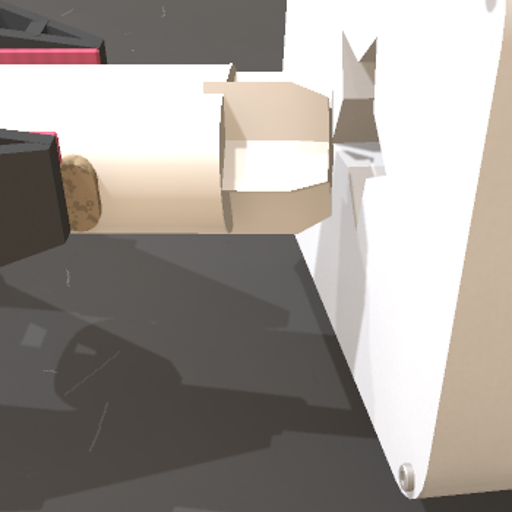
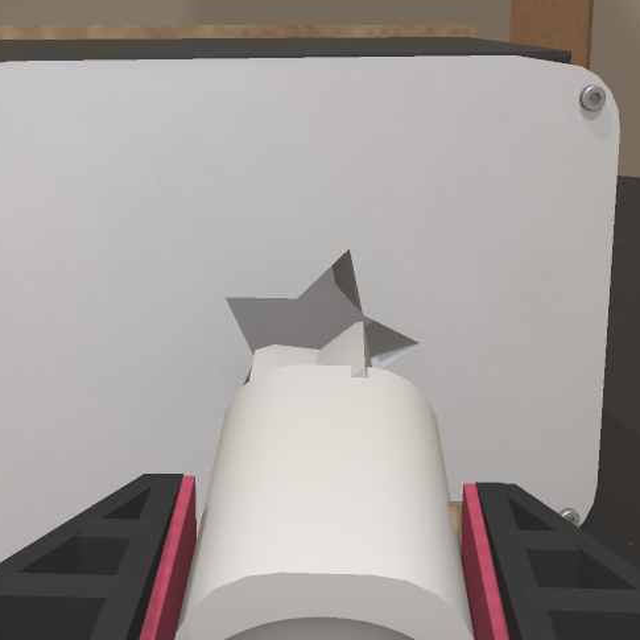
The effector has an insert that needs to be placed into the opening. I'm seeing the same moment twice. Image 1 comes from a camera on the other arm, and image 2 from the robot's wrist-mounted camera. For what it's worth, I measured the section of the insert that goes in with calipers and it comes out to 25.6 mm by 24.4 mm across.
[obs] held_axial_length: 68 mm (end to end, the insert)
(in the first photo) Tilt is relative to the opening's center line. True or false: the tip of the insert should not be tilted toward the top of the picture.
False

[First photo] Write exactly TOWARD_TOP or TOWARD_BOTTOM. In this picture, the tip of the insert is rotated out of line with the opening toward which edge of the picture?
TOWARD_BOTTOM

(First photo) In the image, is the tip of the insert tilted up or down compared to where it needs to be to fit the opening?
down

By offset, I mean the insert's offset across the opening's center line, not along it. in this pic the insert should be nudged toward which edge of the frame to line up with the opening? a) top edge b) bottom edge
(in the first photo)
a

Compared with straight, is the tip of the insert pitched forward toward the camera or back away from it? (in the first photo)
The tip is pitched forward toward the camera.

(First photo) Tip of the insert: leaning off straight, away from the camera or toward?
Toward
